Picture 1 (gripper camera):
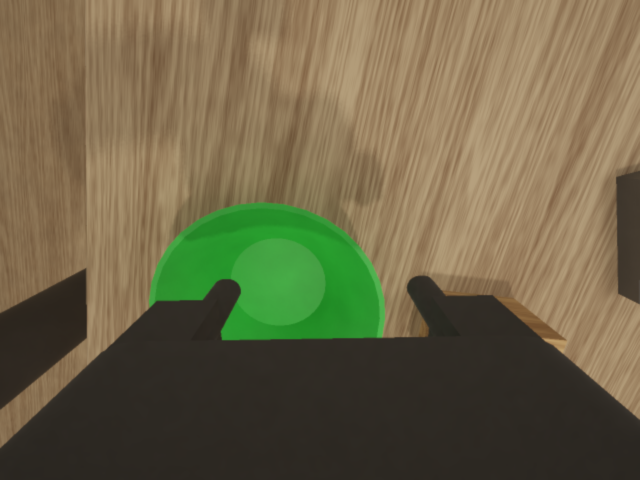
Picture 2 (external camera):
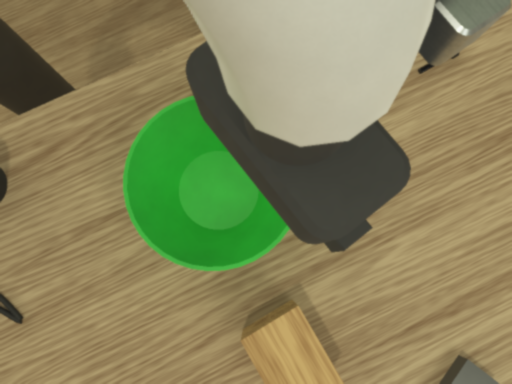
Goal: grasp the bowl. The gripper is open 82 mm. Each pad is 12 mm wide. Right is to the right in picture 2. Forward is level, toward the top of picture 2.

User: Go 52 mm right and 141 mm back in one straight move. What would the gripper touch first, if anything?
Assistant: Nothing
